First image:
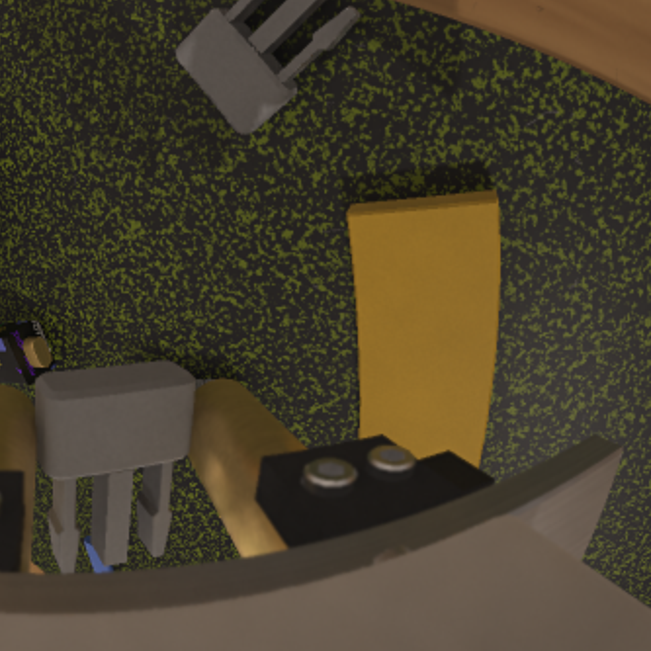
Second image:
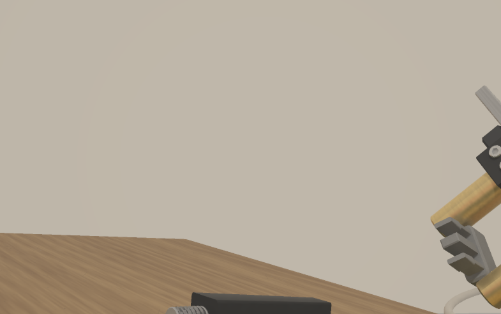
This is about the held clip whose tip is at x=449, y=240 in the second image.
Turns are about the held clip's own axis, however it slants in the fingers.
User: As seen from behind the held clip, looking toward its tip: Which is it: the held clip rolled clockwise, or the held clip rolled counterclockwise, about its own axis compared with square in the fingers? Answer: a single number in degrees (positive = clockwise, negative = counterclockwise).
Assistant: -13.8

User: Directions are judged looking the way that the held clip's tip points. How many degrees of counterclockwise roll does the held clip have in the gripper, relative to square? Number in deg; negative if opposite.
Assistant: 13.8

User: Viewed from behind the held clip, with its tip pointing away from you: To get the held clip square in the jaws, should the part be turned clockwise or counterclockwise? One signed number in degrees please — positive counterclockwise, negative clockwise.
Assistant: -13.8

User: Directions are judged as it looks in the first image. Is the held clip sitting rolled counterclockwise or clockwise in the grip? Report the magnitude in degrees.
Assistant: 13.8 degrees counterclockwise
